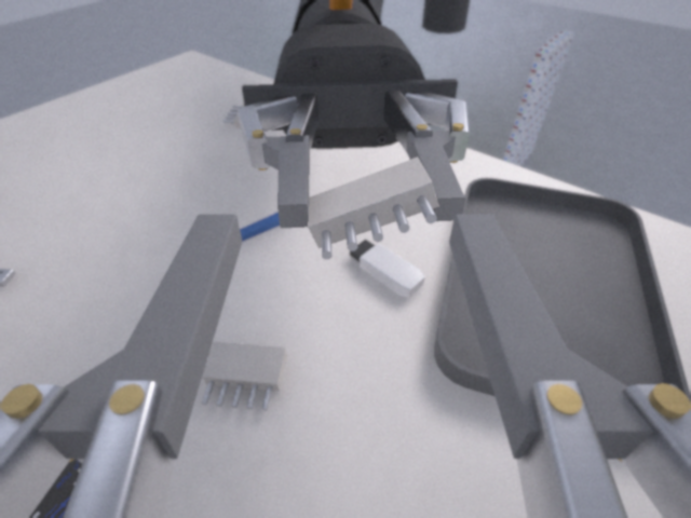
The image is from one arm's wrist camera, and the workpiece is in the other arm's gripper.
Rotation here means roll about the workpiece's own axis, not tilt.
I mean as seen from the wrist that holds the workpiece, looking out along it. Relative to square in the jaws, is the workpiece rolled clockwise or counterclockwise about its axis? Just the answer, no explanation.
clockwise

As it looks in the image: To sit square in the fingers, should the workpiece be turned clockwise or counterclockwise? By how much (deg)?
clockwise, 20°
